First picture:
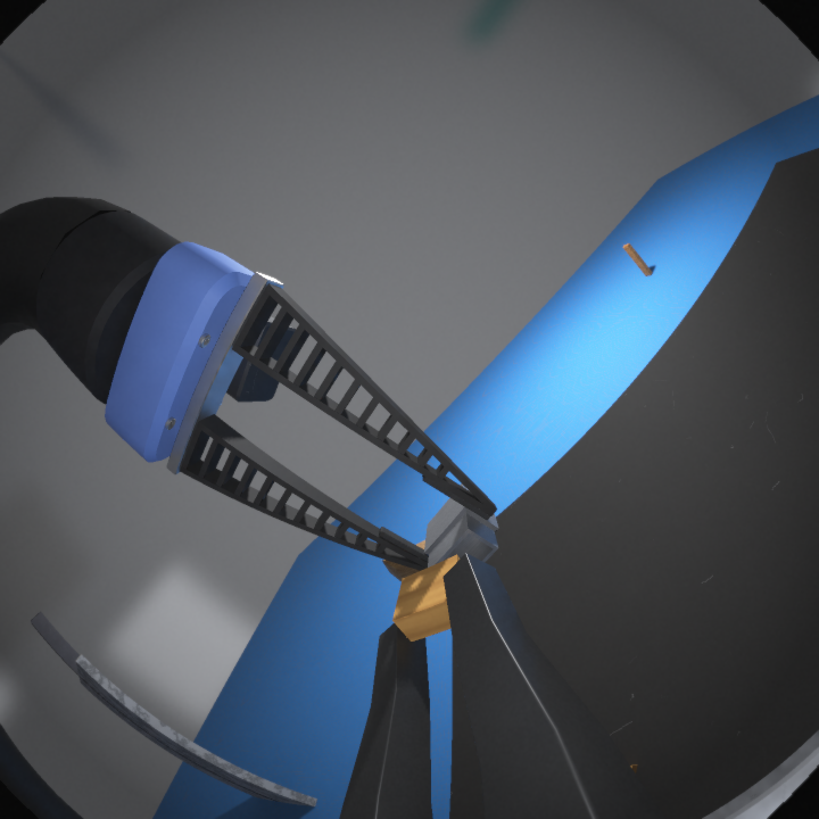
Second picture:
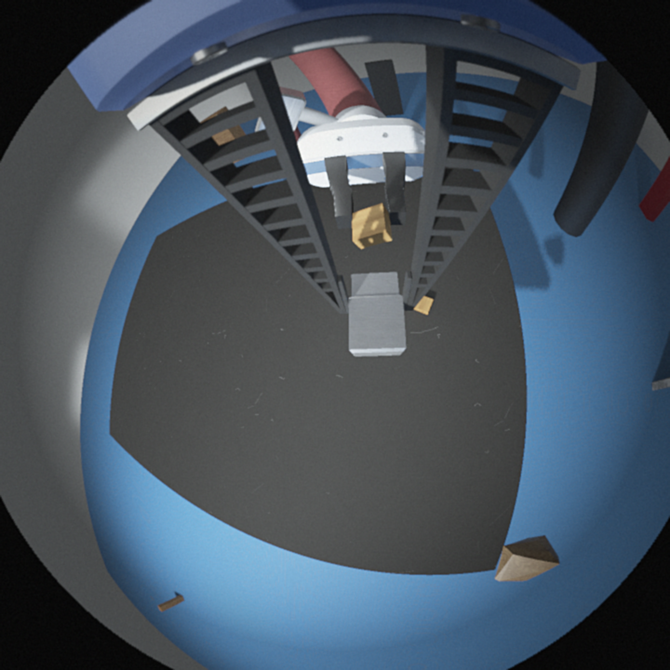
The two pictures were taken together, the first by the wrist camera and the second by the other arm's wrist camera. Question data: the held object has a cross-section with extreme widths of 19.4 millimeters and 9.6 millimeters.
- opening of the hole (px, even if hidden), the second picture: (374, 278)
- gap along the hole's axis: 18 mm
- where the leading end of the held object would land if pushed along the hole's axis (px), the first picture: (438, 547)
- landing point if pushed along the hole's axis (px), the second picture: (374, 270)
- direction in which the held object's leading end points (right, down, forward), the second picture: [0.00, 0.98, -0.21]
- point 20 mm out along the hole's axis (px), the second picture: (372, 248)
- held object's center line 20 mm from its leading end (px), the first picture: (433, 620)
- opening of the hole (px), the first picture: (462, 561)
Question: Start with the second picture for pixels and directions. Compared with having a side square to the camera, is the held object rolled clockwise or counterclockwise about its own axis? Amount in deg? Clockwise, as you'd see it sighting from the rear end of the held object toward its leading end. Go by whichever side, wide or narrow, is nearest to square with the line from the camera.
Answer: clockwise, 23°
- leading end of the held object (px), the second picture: (372, 240)
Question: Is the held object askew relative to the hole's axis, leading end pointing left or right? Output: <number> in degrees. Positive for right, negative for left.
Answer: 0
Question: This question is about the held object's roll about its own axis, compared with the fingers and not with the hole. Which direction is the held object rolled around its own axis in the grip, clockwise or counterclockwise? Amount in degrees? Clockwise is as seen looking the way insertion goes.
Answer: clockwise, 23°
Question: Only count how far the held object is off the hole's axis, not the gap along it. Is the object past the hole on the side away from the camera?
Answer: No
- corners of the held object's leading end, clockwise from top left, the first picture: (402, 578), (457, 553), (471, 575), (418, 598)
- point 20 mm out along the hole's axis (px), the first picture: (464, 595)
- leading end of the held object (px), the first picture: (436, 577)
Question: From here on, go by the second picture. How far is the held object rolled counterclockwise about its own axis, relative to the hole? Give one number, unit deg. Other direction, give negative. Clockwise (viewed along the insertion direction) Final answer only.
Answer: -23
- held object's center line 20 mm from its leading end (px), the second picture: (370, 213)
